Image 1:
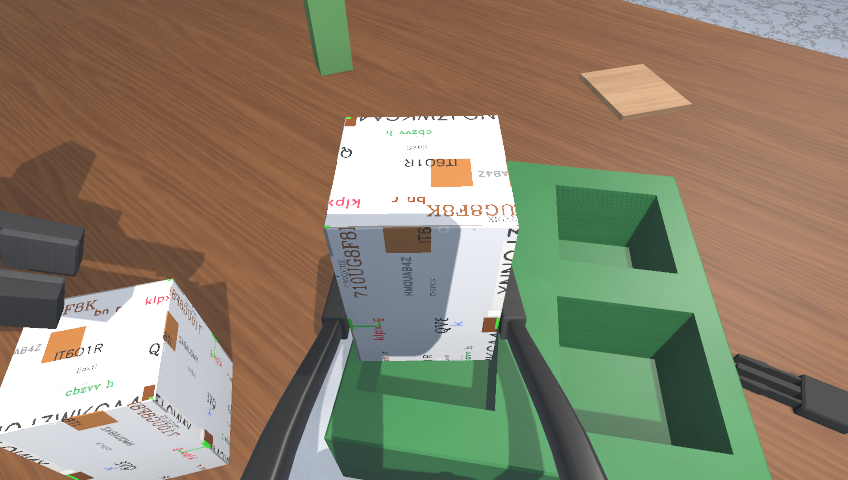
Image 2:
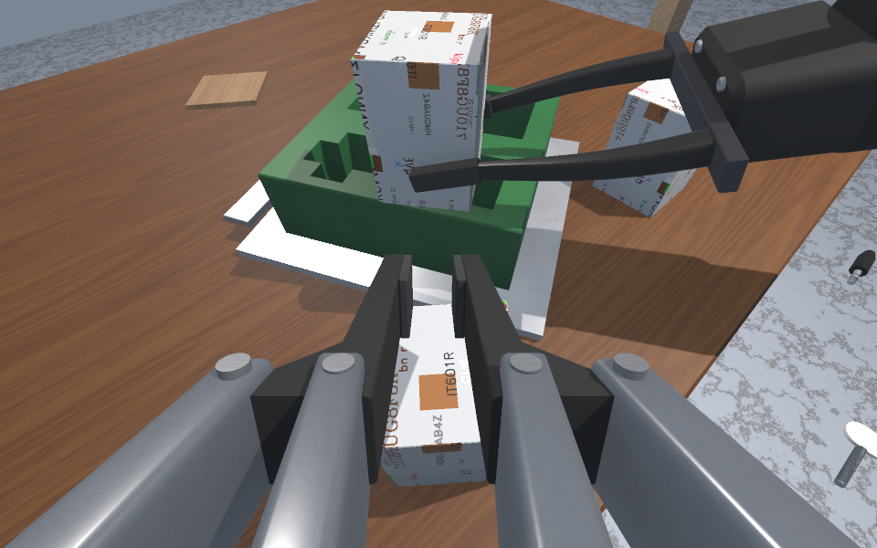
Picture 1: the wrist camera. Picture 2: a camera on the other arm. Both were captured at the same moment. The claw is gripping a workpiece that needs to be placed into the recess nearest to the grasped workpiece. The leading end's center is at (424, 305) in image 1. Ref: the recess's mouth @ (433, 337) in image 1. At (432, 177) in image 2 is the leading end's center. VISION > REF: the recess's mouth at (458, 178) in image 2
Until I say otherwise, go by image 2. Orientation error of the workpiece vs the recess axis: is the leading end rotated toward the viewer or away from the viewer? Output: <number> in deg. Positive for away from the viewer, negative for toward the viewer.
+0.9
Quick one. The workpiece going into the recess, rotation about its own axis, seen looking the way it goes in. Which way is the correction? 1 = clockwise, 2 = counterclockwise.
1
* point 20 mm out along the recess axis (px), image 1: (434, 311)
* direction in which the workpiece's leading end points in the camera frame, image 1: [0.02, 0.66, 0.75]
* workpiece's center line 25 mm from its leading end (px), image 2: (431, 140)
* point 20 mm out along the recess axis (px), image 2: (459, 148)
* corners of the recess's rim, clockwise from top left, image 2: (431, 146), (510, 160), (490, 216), (401, 197)
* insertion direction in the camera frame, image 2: [0.03, 0.61, 0.79]
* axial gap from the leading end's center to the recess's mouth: 1.5 mm
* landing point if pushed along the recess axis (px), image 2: (432, 179)
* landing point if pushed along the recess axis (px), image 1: (424, 307)
